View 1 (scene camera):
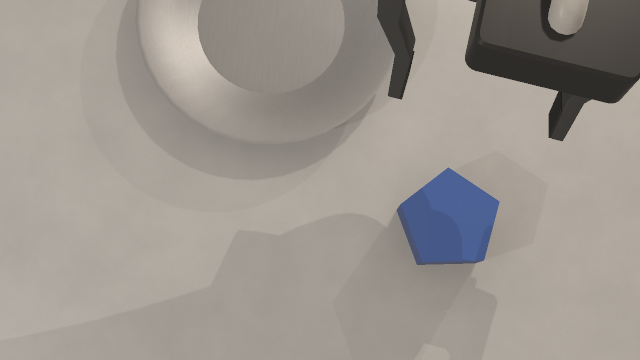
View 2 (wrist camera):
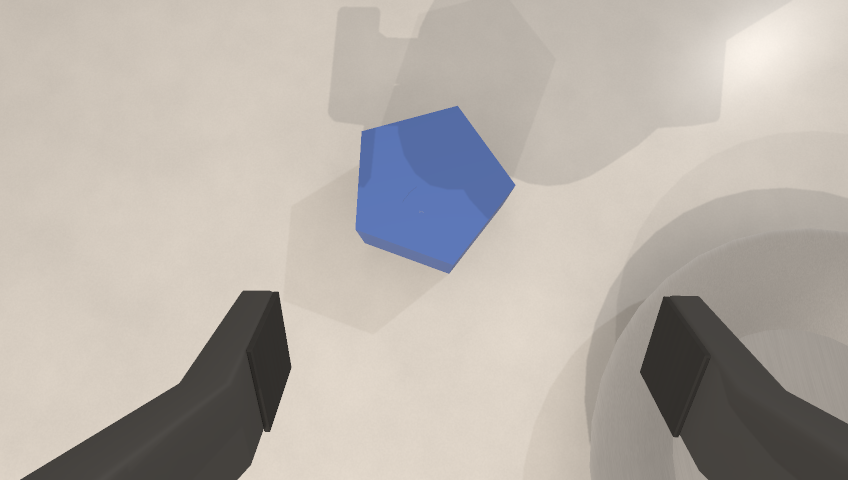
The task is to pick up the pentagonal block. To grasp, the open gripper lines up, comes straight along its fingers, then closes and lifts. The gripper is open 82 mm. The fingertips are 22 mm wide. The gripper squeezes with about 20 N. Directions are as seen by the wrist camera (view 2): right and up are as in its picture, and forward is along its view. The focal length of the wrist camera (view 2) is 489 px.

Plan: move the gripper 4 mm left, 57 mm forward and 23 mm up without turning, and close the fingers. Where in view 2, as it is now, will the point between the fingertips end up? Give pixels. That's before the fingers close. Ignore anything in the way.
(440, 235)

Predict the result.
The fingers miss it, and close on air.

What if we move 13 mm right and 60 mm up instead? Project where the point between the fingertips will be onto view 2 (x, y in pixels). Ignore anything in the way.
(525, 64)

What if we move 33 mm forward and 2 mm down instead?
(457, 317)
